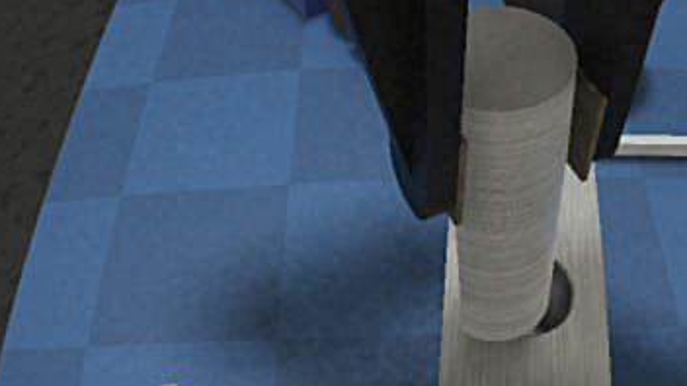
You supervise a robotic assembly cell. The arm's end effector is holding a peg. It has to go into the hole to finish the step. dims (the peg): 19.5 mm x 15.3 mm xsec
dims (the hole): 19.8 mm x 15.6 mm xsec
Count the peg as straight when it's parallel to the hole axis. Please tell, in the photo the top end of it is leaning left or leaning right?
left
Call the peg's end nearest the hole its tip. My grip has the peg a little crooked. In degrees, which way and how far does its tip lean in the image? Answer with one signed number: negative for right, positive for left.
-4°
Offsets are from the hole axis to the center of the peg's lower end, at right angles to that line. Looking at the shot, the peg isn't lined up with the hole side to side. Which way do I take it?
Right
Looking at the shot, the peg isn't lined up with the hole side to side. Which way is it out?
Left
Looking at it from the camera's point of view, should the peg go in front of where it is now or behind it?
behind
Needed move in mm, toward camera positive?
-2.7 mm
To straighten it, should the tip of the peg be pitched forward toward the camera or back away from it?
The tip should be pitched forward toward the camera.
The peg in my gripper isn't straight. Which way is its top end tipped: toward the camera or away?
Toward the camera.
